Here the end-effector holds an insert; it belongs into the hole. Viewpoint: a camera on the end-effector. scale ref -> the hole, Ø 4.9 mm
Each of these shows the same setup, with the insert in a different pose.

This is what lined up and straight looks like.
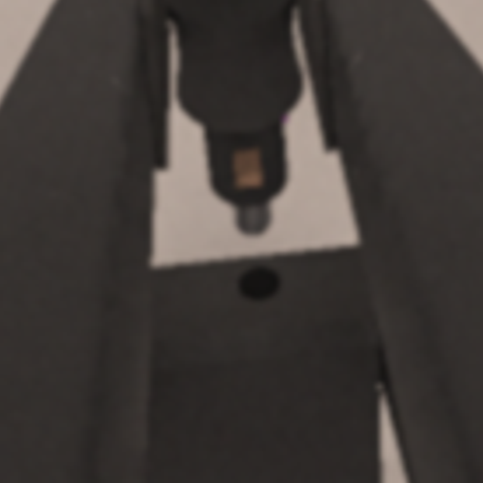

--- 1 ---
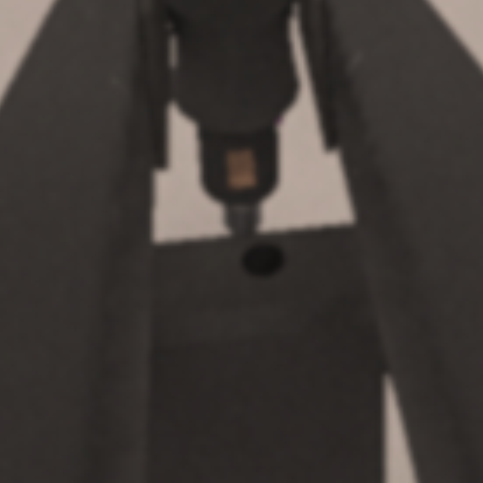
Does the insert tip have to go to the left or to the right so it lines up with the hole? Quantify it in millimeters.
2.0 mm right

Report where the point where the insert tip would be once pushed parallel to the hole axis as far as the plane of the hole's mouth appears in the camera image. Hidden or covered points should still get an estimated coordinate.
[245, 253]

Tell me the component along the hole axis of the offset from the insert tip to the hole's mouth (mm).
4.7

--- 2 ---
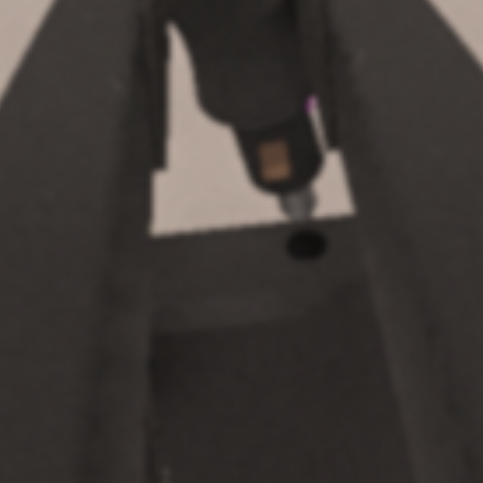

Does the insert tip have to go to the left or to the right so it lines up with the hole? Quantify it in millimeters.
0.4 mm right

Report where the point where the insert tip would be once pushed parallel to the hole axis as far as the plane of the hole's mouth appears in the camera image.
[304, 269]

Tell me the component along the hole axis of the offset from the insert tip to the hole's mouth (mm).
10.5

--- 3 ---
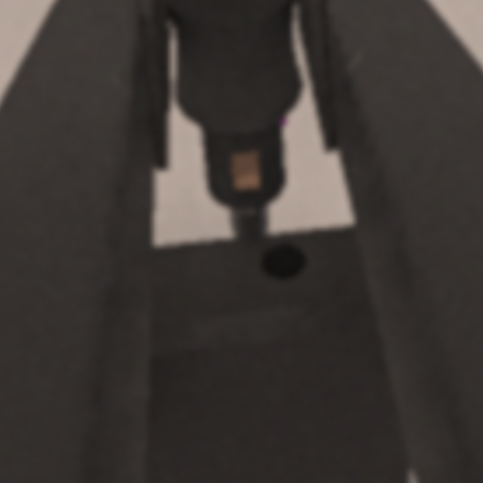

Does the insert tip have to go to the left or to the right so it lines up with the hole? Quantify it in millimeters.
3.2 mm right

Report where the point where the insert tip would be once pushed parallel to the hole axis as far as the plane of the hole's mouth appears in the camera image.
[251, 234]

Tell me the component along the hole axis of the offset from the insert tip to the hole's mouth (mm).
0.6

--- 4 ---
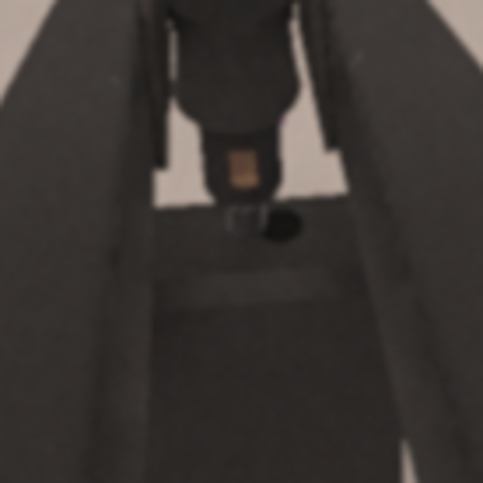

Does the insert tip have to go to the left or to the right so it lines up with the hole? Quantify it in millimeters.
3.7 mm right

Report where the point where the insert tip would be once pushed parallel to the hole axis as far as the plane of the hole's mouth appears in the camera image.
[246, 228]

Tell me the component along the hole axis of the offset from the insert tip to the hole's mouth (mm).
0.2

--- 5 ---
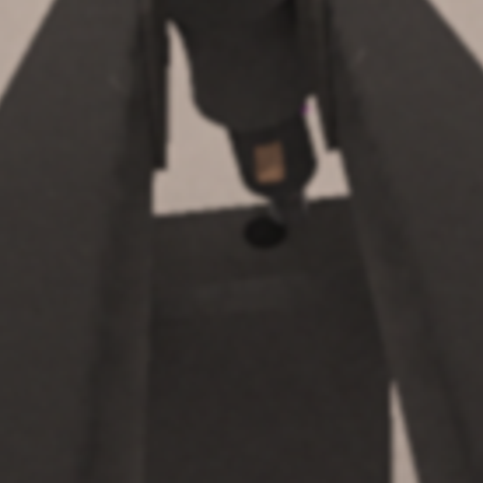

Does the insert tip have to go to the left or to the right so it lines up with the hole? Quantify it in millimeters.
3.0 mm left

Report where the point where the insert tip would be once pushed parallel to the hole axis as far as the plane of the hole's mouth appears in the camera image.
[292, 215]

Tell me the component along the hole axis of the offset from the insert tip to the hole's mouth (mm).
0.4

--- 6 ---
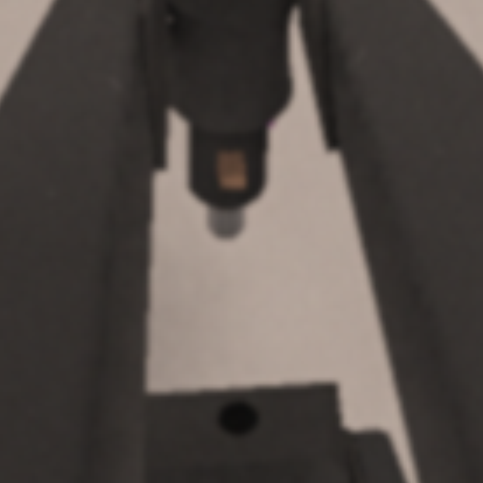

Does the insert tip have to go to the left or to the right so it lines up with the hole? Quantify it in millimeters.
2.0 mm right

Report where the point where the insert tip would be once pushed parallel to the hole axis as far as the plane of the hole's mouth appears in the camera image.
[222, 390]

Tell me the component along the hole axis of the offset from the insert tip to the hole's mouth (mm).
29.4
